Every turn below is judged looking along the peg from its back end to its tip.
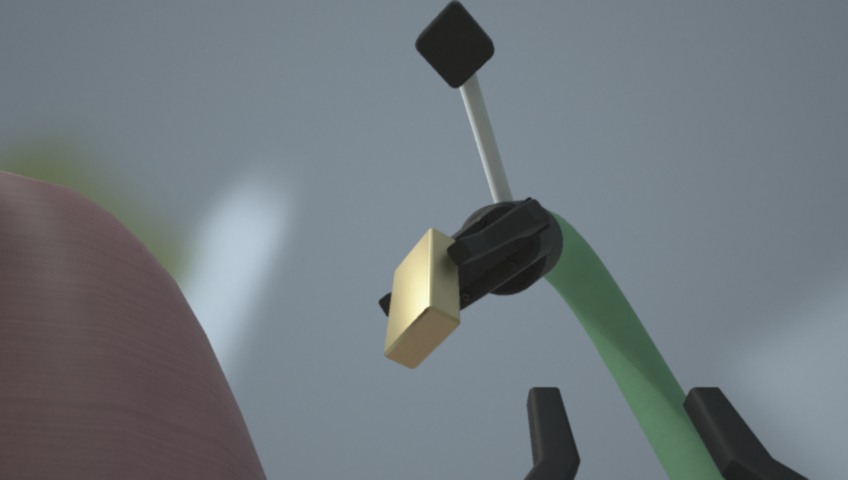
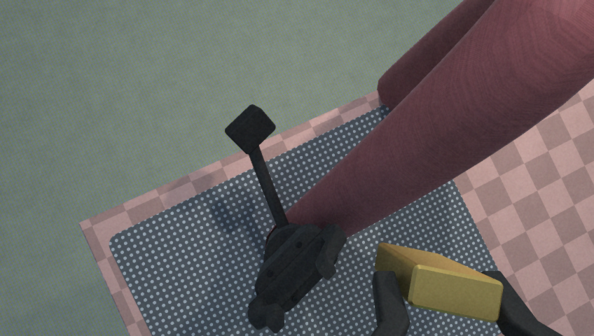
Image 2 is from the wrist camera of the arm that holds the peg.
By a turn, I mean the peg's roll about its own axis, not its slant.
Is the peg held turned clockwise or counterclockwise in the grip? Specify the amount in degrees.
clockwise, 11.4°

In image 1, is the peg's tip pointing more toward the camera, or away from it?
toward
